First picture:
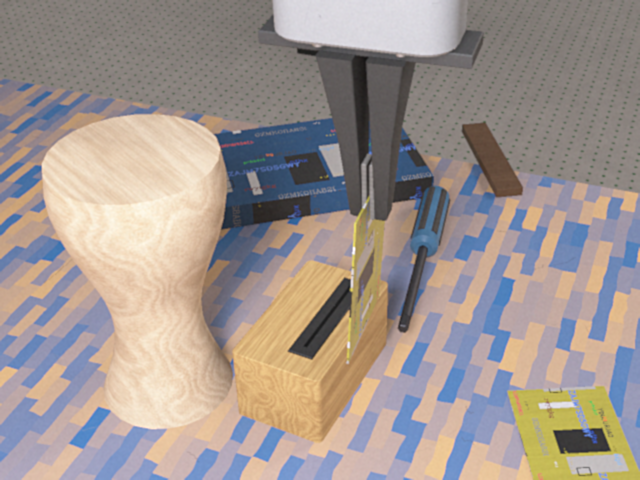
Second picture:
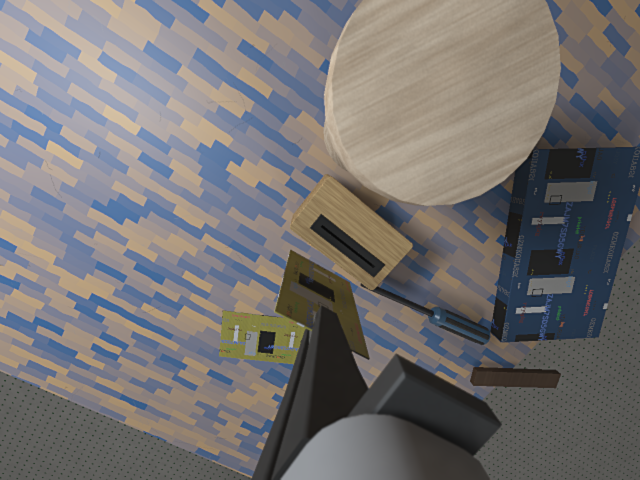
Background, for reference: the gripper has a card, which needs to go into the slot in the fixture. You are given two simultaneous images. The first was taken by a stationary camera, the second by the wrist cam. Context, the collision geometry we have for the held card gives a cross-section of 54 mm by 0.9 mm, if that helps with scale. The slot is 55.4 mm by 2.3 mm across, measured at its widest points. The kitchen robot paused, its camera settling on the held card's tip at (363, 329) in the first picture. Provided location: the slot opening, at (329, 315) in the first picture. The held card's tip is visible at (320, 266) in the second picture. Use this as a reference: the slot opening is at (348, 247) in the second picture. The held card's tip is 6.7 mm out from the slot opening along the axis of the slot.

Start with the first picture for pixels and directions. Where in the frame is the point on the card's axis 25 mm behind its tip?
(366, 292)

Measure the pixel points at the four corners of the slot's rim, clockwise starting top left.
(349, 285), (352, 286), (307, 347), (303, 346)

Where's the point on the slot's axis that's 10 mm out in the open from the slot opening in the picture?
(328, 300)

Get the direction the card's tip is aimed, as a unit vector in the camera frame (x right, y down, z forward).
[-0.02, 0.80, 0.60]

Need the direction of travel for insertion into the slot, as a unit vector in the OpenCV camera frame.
[0.02, 0.81, 0.59]

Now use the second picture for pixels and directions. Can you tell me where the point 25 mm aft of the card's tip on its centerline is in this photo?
(321, 280)

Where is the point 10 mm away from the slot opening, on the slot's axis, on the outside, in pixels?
(350, 251)

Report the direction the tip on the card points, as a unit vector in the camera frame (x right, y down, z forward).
[-0.02, -0.30, 0.95]

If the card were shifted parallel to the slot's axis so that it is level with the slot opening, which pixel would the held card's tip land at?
(320, 263)

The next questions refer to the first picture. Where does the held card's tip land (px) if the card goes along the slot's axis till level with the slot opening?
(363, 338)

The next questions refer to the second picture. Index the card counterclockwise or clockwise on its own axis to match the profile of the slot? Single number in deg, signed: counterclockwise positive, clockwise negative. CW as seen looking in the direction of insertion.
-8

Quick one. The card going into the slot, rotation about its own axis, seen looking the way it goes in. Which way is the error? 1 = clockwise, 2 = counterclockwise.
2

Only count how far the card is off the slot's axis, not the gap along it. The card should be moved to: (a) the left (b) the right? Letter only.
b

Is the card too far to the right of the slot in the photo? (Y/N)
N

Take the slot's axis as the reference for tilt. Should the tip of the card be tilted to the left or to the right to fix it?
The tip should be tilted to the left.

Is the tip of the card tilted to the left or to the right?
The tip is tilted to the right.

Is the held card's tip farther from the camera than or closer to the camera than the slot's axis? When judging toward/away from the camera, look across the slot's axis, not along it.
Farther

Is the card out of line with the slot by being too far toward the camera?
No
